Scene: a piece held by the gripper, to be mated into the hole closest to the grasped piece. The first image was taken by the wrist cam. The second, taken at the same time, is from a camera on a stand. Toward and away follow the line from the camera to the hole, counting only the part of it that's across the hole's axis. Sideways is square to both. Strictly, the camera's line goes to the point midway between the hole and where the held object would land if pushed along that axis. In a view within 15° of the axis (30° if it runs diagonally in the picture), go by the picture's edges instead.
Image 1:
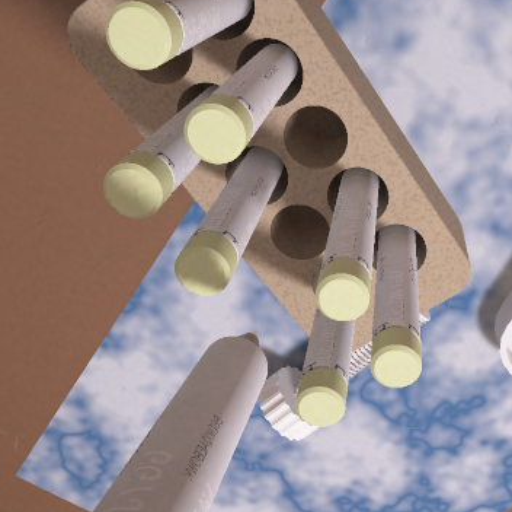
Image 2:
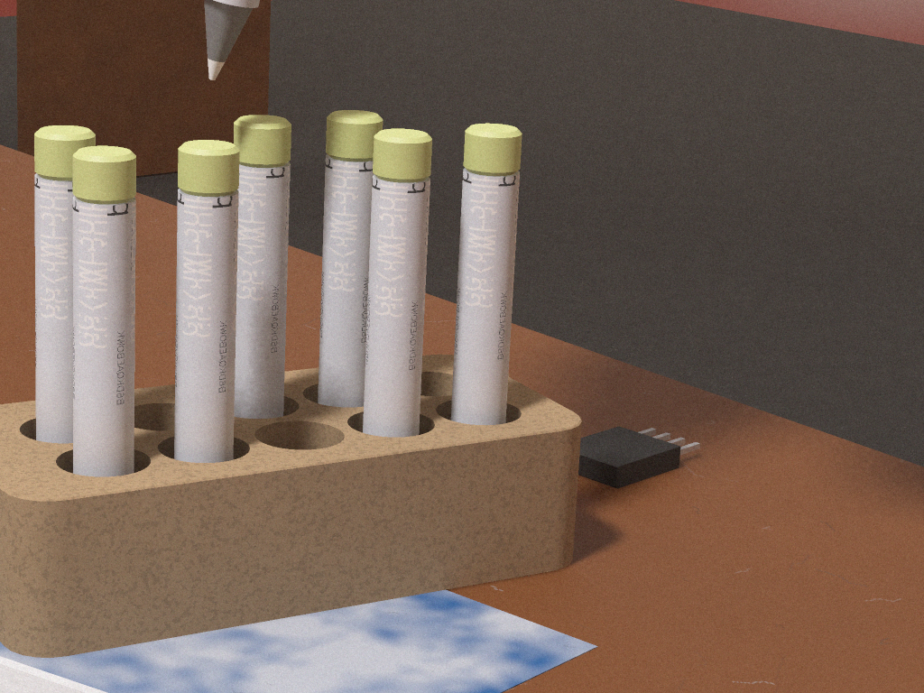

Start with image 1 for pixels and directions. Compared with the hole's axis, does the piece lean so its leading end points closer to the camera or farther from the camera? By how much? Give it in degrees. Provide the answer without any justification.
farther, 10°

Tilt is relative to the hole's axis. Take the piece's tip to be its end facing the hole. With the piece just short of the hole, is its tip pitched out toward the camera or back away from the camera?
Back away from the camera
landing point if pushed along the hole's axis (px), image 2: (206, 420)
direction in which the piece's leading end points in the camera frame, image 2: [-0.24, 0.93, 0.28]
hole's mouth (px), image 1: (300, 232)

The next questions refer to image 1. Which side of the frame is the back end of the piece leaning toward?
Left

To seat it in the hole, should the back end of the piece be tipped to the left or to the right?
right
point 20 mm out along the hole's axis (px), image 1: (291, 259)
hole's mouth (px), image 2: (162, 416)
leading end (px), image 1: (254, 333)

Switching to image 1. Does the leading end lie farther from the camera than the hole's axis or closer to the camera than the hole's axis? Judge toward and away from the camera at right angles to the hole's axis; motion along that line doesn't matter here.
closer

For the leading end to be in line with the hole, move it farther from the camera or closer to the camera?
farther
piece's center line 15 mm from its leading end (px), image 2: (226, 12)
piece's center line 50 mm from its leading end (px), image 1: (184, 457)
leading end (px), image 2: (212, 79)
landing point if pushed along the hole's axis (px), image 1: (300, 204)
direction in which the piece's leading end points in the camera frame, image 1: [0.01, -0.27, 0.96]
